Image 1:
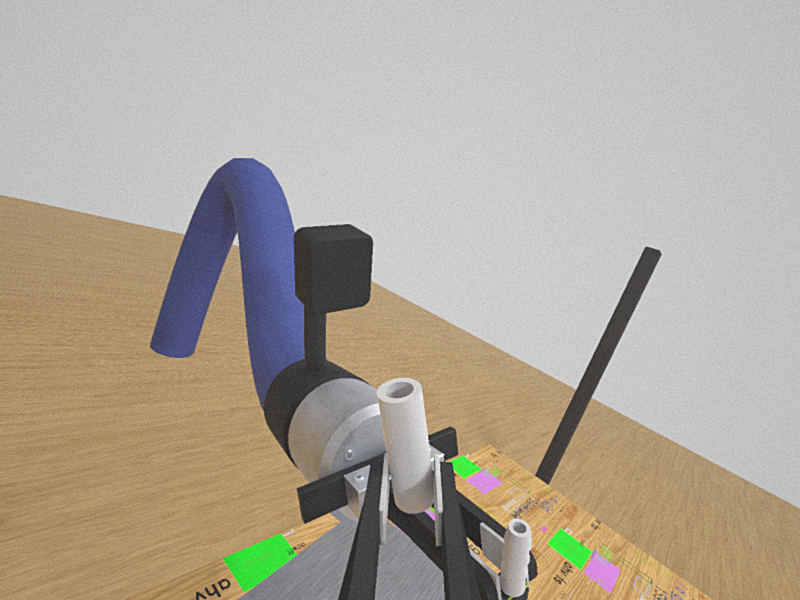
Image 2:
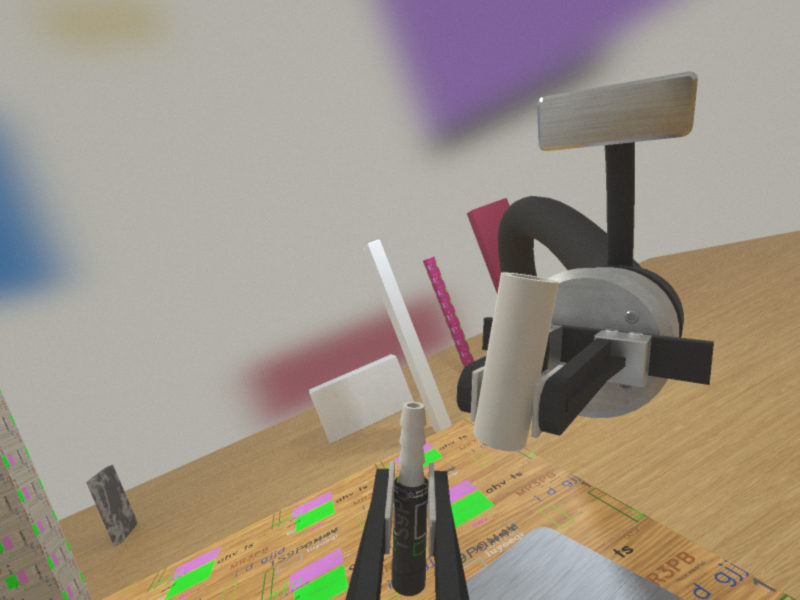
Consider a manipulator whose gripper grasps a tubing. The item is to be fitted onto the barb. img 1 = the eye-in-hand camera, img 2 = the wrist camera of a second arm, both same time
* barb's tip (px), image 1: (519, 527)
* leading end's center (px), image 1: (415, 497)
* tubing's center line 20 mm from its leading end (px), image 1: (407, 447)
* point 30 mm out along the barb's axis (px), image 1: (530, 446)
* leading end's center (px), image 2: (499, 437)
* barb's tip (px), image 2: (413, 405)
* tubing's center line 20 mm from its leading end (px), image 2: (513, 361)
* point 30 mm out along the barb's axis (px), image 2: (416, 309)
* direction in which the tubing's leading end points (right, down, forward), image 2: [-0.13, 0.98, 0.17]
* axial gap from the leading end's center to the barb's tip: 1.4 mm
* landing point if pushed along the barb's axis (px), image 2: (499, 443)
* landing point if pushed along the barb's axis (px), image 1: (415, 500)
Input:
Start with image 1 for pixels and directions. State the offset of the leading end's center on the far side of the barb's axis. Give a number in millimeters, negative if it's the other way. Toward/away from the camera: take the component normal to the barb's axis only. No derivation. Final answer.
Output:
3.9
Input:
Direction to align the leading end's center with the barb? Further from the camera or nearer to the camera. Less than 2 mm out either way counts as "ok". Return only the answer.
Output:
nearer
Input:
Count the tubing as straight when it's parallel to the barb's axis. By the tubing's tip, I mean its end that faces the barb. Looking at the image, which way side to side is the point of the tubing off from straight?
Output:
Right
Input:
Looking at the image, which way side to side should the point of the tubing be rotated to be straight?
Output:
Left
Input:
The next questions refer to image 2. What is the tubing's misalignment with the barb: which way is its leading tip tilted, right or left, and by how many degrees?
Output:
Left, 7 degrees
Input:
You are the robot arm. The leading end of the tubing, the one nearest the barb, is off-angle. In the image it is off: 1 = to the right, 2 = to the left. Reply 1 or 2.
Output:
2
